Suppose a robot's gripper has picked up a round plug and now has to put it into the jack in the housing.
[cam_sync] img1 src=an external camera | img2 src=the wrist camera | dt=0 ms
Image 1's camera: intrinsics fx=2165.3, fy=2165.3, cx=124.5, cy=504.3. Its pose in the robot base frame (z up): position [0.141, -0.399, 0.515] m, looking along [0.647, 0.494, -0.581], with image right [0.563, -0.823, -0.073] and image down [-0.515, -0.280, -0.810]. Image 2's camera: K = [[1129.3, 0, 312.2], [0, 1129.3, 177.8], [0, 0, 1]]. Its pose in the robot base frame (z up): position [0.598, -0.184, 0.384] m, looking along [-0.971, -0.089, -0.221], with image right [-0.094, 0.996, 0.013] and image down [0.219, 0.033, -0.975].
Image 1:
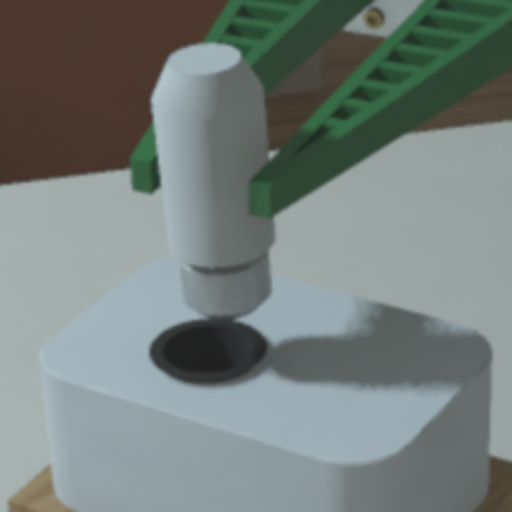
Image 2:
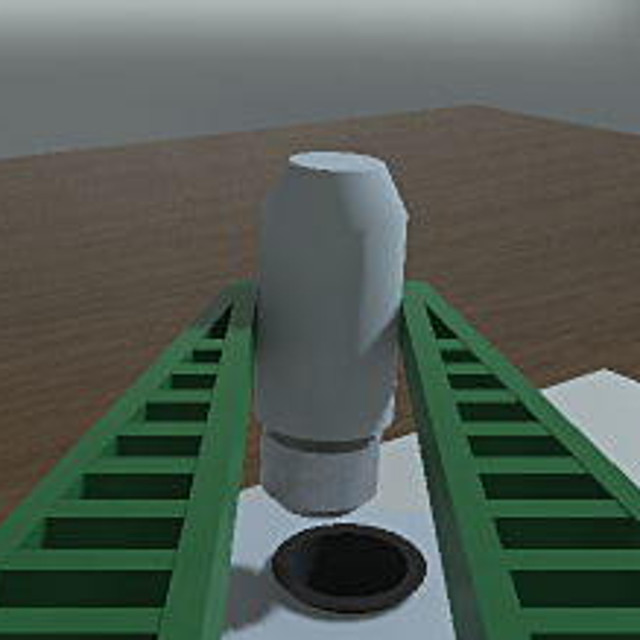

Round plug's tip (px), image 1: (228, 304)
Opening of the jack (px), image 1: (208, 348)
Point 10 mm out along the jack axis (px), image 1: (205, 305)
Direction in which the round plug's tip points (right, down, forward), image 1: [0.11, 0.81, 0.57]
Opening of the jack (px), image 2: (348, 563)
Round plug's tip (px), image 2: (317, 498)
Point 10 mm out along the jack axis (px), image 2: (350, 503)
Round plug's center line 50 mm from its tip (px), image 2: (336, 170)
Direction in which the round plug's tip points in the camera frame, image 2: [-0.05, 0.98, 0.21]
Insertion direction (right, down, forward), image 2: [-0.01, 0.98, 0.22]
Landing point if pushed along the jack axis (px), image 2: (316, 565)
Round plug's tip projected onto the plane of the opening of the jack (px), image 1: (231, 352)

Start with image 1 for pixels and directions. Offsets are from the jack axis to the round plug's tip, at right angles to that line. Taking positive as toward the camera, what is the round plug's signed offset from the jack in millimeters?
+1.9 mm

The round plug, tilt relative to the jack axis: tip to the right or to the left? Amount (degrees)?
Right, 2 degrees

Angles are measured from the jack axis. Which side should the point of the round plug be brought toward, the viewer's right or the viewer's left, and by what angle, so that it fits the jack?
The viewer's left, 2°

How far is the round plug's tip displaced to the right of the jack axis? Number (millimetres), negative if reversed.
4.5

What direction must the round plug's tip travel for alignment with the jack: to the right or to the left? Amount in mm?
Left, 4.5 mm
